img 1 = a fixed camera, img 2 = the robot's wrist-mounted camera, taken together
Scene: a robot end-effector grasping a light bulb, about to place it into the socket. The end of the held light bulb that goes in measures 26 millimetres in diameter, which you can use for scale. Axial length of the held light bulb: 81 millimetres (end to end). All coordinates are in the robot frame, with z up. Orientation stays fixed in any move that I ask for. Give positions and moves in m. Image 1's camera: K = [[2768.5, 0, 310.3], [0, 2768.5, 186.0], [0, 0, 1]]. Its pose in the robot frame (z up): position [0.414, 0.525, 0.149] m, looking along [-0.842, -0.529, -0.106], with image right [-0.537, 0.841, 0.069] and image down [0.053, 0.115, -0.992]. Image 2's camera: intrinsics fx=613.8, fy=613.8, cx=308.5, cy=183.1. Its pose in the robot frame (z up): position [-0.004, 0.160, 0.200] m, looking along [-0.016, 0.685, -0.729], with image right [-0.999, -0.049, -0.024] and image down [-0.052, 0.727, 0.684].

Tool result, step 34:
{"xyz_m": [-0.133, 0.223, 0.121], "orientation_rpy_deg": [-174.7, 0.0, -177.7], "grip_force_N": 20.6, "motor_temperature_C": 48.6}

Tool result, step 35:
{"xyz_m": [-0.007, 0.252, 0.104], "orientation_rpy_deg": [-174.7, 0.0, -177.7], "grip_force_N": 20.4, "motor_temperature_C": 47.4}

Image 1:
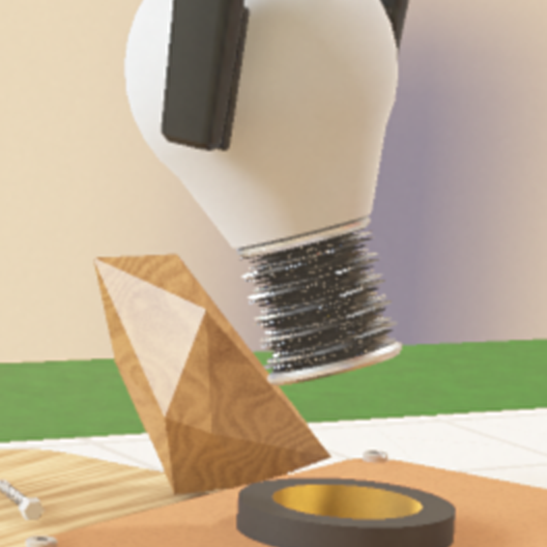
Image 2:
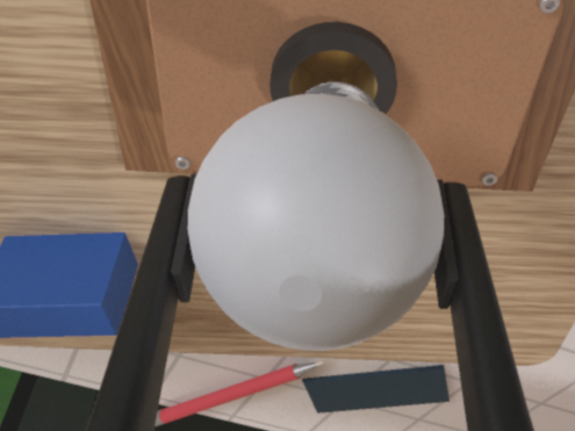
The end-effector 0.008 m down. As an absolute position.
[-0.007, 0.252, 0.096]
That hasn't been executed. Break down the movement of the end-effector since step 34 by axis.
[0.126, 0.029, -0.017]
